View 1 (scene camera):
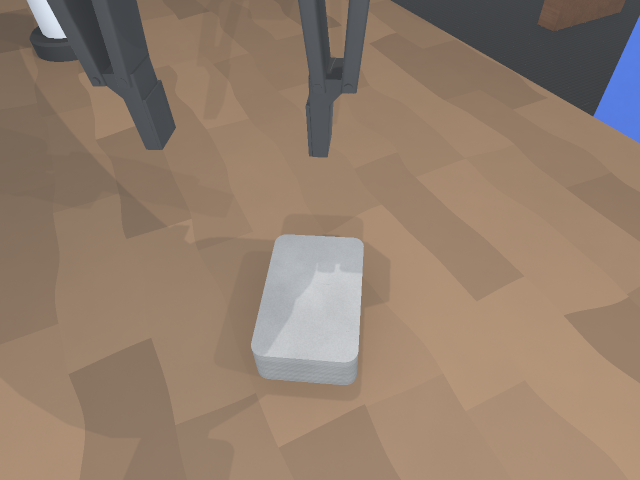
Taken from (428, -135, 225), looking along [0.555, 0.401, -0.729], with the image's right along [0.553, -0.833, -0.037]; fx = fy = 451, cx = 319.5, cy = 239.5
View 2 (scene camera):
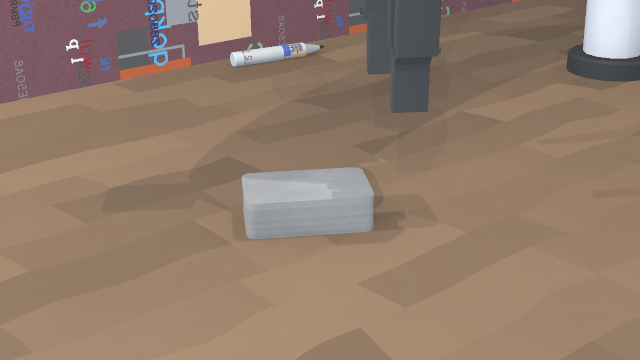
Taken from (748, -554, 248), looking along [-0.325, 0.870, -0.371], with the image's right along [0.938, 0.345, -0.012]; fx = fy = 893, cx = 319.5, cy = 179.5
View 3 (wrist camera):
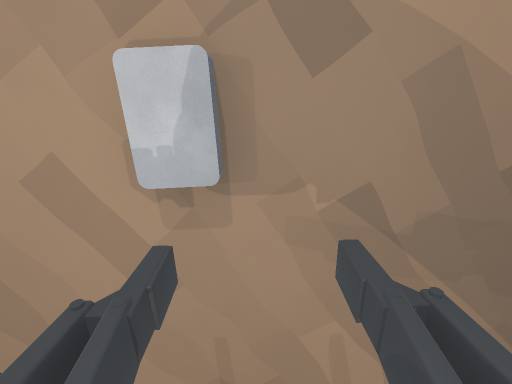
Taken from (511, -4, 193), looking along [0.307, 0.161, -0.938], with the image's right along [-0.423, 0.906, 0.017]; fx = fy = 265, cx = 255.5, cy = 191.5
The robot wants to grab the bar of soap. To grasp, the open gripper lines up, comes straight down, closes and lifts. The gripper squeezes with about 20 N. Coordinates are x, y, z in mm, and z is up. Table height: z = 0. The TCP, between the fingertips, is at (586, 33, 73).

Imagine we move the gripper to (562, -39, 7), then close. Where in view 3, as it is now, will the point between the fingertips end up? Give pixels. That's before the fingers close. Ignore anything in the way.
(174, 142)

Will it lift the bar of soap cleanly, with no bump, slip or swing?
Yes.

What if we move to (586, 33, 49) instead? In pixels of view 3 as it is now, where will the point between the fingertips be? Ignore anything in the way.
(255, 238)

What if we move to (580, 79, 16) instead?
(313, 232)
